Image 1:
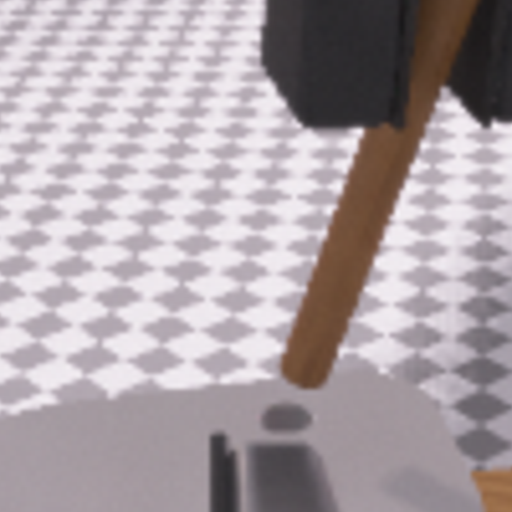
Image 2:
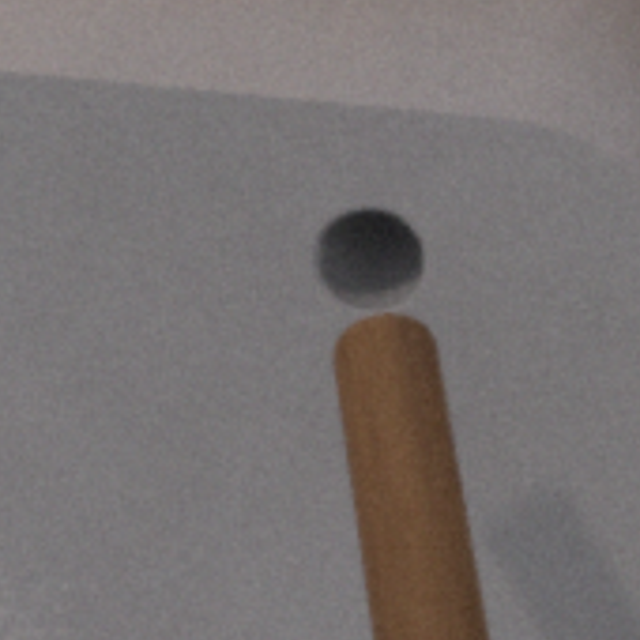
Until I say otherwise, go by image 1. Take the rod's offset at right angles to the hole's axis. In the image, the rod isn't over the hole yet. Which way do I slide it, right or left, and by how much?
Left, 2 mm
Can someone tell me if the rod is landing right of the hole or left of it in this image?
It's landing right of it.
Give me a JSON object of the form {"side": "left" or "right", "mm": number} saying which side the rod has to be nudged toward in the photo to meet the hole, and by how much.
{"side": "left", "mm": 2}
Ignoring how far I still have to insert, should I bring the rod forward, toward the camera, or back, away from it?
I should bring it back.
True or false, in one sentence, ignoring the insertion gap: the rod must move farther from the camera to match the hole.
True, it must move farther from the camera.
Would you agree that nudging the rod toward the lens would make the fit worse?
Yes
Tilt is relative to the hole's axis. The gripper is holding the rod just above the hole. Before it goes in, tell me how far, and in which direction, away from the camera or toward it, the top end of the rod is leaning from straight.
15 degrees, toward the camera
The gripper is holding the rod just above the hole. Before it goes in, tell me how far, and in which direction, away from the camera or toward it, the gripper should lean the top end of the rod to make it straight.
15 degrees, away from the camera
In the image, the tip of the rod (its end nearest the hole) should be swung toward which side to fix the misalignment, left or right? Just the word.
right
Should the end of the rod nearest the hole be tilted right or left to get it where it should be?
right
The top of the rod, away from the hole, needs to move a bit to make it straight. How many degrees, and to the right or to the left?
16° to the left
